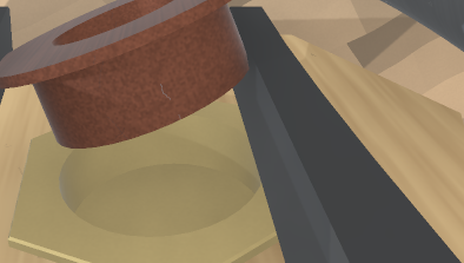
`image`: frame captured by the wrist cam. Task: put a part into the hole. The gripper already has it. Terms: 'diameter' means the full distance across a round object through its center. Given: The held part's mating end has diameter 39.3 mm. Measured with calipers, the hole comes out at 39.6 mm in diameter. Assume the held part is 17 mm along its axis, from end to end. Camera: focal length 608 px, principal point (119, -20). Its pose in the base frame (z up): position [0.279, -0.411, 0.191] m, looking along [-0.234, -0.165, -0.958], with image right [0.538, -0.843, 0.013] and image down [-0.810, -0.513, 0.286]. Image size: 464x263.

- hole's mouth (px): (159, 165)
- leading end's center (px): (151, 95)
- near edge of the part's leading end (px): (149, 132)
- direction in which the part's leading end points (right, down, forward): [0.38, 0.92, 0.08]
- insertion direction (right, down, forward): [0.12, 0.95, 0.29]
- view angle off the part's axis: 75°
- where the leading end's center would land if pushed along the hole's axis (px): (159, 161)
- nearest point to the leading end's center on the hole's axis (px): (152, 99)
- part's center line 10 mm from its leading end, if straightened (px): (145, 47)

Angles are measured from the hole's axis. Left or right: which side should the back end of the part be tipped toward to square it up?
Right

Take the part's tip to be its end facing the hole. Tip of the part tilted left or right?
Right

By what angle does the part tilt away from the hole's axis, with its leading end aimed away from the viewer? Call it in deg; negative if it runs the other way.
-12

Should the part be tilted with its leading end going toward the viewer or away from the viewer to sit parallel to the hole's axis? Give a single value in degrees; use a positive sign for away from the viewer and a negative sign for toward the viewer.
12

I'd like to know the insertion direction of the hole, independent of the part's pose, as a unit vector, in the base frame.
[-0.77, -0.64, 0.00]

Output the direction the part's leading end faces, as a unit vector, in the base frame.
[-0.56, -0.80, 0.20]

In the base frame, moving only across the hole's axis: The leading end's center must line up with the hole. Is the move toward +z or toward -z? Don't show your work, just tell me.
+z

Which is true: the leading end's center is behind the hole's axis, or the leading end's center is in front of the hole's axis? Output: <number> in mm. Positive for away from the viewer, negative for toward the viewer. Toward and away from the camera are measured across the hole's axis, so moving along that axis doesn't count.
1.5

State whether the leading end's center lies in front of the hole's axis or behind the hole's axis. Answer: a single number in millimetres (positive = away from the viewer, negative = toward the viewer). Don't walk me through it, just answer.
1.5
